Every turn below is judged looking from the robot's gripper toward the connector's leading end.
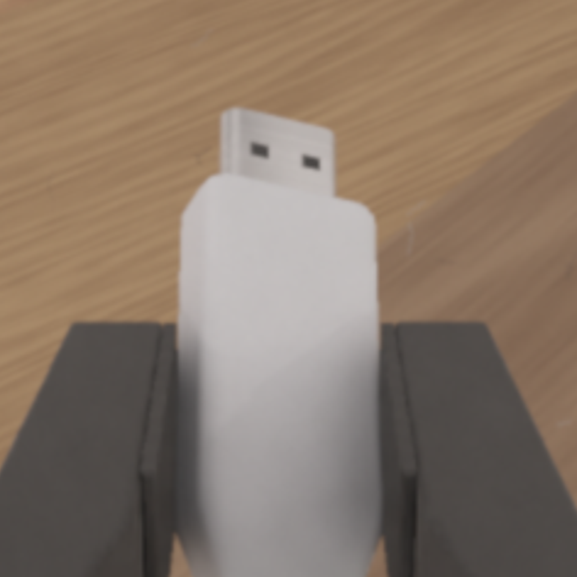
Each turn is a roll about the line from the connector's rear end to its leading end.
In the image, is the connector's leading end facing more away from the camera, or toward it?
Away
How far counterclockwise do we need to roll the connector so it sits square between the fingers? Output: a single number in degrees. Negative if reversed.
+22
